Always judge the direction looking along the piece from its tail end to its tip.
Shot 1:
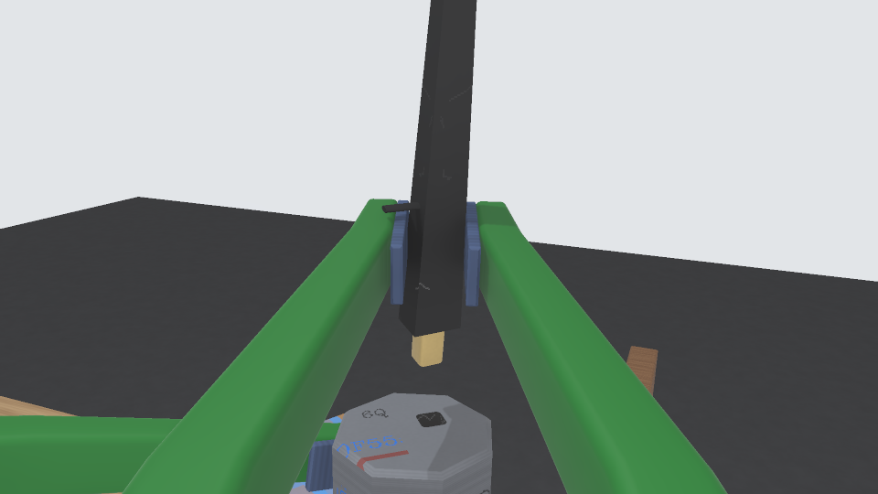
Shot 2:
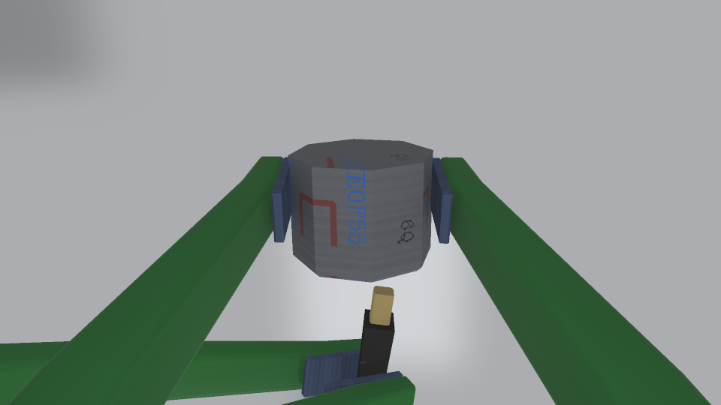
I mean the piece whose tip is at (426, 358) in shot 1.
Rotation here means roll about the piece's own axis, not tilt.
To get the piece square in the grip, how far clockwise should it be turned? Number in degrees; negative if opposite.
27
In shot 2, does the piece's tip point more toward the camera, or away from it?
Toward
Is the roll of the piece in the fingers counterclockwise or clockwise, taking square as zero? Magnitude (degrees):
27° counterclockwise
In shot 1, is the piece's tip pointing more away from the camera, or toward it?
Away
